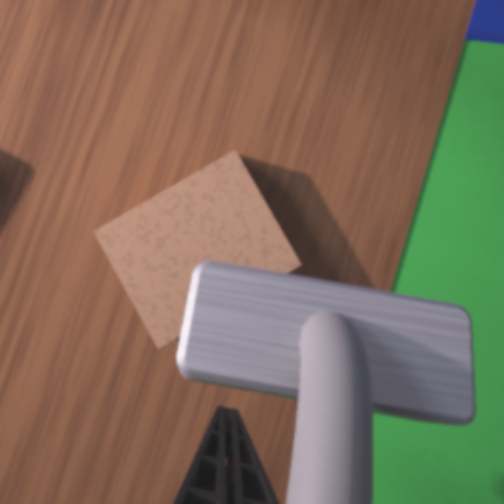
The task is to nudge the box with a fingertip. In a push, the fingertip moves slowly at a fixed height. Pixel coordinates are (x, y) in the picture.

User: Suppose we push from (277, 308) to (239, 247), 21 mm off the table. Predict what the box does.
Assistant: It slides, and turns counterclockwise by about 20° (seen from above).

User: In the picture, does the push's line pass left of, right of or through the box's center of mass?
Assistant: Right of it

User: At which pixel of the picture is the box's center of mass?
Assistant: (198, 244)

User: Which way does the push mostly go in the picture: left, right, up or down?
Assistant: up
